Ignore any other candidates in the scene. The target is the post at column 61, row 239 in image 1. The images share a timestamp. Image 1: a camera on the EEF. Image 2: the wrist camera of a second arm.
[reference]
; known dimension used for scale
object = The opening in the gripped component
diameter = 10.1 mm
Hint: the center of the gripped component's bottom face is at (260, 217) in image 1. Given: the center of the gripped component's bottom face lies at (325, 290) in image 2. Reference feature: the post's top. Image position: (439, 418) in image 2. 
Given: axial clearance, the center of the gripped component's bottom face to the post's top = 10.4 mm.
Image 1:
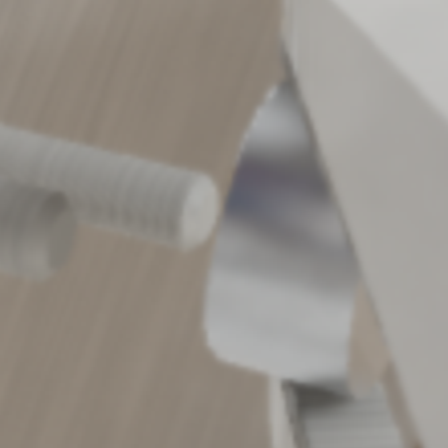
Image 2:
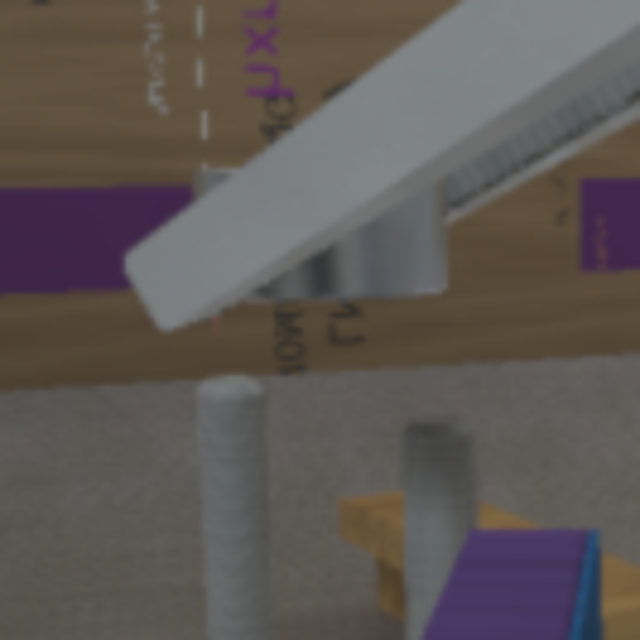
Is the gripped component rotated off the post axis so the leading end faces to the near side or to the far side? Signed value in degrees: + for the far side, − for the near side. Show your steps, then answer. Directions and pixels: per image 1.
If it were straight, the gripped component would be seen about 72° from end-on
It's seen about 75° from end-on
Its rear end leans 75 - 72 = 3° to the far side, so its leading end points to the near side
Answer: -3
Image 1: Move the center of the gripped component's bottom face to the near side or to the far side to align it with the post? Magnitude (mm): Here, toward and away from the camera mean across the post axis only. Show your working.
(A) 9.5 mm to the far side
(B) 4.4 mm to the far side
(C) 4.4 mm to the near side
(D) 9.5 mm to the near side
Image 1: leading end at (260, 217), post at (61, 239)
Image 2: leading end at (325, 290), post at (439, 418)
Let g be the gap along the axis, d the offset away from image 1's camera, and s the offset downward in image 1
s ≈ -5.0 mm
In image 1 it looks 13.3 mm out along the axis: 0.92 g + 0.4 d + 0.01 s = 13.3
In image 2 it looks -9.5 mm across the axis (right is positive): -0.57 d + 0.82 s = -9.5
Solving: g = 10.4 mm, d = 9.5 mm
Answer: D
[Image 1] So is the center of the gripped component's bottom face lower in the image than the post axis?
No
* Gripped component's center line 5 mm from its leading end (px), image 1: (326, 235)
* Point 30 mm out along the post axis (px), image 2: (432, 59)
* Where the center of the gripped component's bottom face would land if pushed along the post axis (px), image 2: (329, 409)
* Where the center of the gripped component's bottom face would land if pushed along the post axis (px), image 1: (129, 185)
